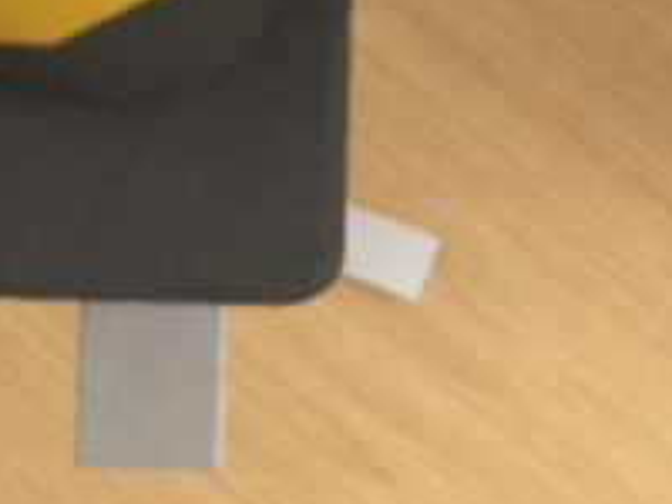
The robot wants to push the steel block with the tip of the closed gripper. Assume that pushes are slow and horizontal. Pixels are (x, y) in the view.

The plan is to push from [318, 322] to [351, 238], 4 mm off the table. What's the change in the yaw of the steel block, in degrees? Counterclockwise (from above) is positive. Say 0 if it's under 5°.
-26

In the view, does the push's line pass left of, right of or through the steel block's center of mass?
Left of it

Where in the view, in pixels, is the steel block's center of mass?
[373, 249]

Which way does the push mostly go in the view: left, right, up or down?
up
